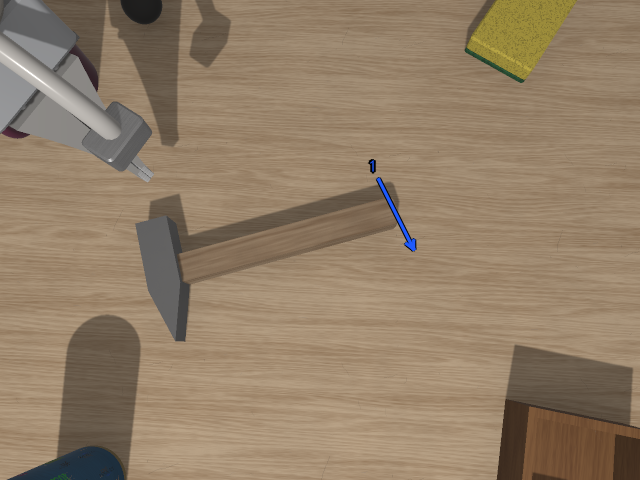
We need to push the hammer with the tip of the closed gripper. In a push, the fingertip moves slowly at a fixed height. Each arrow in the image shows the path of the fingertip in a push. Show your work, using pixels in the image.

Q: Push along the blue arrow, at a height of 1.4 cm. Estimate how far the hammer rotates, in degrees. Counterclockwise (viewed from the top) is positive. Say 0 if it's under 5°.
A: Center of mass: [179, 266]
Path: [378, 179] to [413, 249]
Looking along the push, its line passes 21.4 cm left of the center of mass.
Pushing on the left turns it clockwise.
Answer: -13
